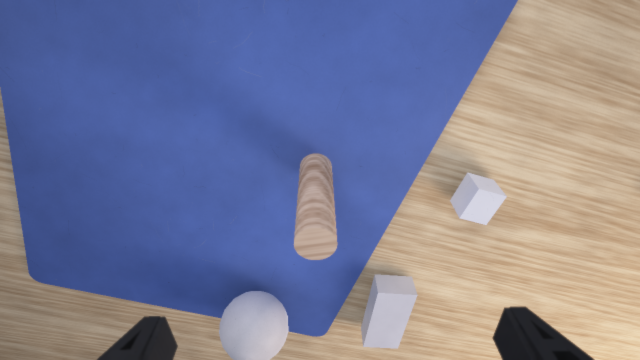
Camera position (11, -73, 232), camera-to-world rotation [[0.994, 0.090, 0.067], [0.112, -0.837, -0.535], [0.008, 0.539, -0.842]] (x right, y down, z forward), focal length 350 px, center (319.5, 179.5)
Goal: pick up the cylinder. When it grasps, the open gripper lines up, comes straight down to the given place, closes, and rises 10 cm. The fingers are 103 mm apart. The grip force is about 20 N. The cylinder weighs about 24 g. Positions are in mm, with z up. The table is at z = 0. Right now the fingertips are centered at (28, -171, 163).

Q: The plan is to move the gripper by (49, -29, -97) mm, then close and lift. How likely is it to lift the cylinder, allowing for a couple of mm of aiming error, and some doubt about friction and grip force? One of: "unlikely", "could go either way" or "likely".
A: unlikely

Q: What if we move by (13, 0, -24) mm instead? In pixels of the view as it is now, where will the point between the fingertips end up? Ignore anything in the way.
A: (364, 271)
